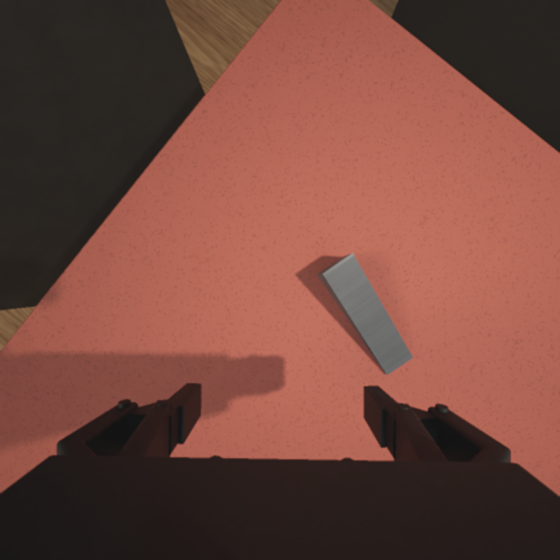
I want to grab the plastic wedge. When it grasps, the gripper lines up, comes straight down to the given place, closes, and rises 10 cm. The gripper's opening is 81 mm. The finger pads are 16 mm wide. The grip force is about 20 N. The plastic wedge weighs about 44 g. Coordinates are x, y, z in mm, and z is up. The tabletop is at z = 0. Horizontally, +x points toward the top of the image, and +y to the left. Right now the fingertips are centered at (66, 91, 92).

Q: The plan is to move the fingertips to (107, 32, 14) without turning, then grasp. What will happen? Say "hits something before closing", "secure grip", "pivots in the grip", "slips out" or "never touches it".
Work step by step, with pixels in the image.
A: Open fingertips: (307, 303) and (411, 304)
Their height above the table: 14 mm
Way in: clear.
The fingers overlap it by 15 mm from their tips.
Width at the pads: 36 mm
Once gripped, the pads press on it head-on.
Weight: about 44 g
Center of mass: (358, 302), 2 mm horizontally from the middle of where it's gripped
The pads can hold that.
Answer: secure grip
